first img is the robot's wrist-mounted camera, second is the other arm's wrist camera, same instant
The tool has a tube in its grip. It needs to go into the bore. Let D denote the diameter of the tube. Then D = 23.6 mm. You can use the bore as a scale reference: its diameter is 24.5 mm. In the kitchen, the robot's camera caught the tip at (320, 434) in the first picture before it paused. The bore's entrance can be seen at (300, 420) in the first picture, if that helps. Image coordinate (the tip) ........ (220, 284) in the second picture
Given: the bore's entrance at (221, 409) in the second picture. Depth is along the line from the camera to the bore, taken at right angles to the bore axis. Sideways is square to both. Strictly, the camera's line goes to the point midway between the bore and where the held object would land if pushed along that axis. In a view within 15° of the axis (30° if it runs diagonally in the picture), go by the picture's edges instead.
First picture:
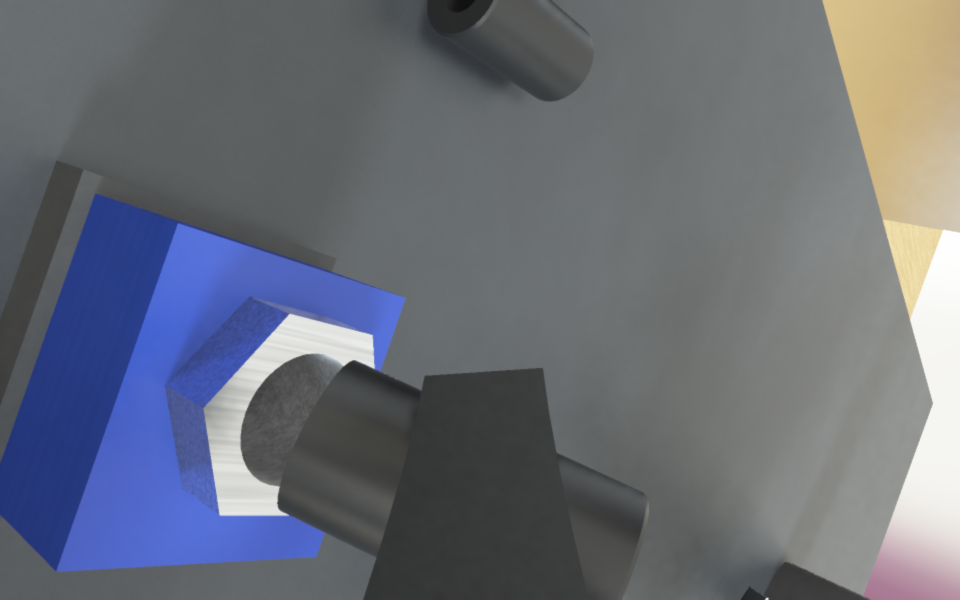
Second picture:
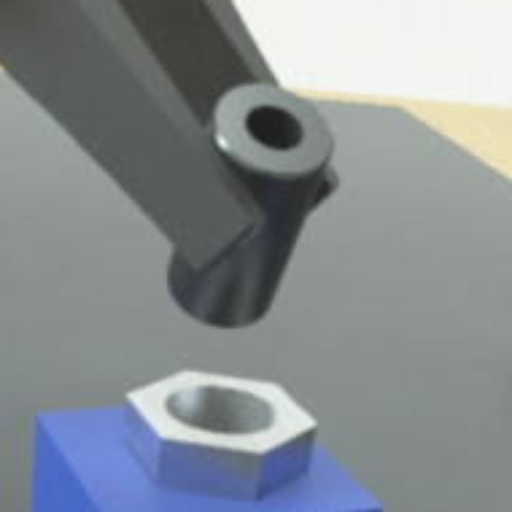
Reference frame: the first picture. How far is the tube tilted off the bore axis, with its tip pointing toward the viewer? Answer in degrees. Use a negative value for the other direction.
+31

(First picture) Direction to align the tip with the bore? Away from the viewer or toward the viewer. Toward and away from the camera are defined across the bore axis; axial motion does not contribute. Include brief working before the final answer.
The first picture: tip at (320, 434), bore at (300, 420)
The second picture: tip at (220, 284), bore at (221, 409)
Let g be the gap along the axis, d the offset away from the first picture's camera, and s the offset downward in the first picture
s ≈ 0.5 mm
In the first picture it looks 3.5 mm out along the axis: 0.7 g + 0.71 d = 3.5
In the second picture it looks 26.6 mm out along the axis: 0.91 g - 0.41 d - 0.08 s = 26.6
Solving: g = 21.8 mm, d = -16.6 mm
Answer: Away
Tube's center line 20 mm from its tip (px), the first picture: (446, 494)
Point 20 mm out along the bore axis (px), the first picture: (377, 462)
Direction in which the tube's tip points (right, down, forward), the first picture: [-0.91, -0.40, 0.11]
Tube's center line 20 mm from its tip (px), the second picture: (241, 221)
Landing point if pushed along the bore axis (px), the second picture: (209, 377)
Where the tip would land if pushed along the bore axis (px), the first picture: (233, 387)

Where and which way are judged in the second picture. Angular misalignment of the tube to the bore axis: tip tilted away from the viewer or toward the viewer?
Away

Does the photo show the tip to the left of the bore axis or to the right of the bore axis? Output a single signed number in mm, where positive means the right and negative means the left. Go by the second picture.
-3.4

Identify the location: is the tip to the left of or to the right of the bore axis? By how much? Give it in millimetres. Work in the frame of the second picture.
3.4 mm left

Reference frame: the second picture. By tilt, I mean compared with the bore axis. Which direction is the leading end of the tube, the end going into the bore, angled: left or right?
left

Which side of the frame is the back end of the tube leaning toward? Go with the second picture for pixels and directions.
Right
